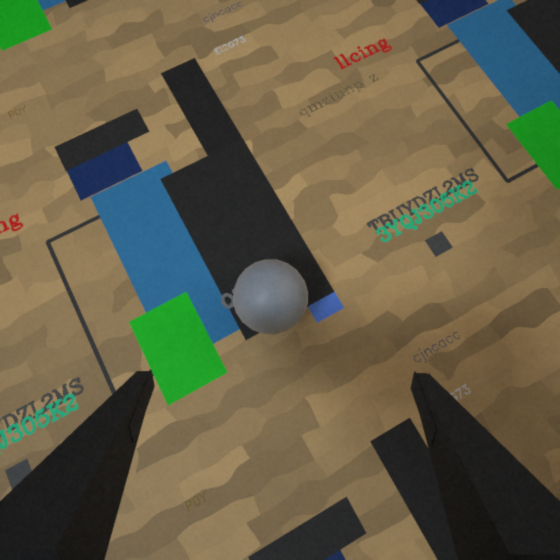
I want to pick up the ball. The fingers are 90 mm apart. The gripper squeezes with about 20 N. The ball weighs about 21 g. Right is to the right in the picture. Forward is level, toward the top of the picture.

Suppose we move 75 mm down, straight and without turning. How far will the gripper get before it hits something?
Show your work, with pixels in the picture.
Path of the gripper's tip: (282, 378) to (282, 383)
Height above the table: 97 mm to 22 mm
Nothing is in the way.
Answer: All the way
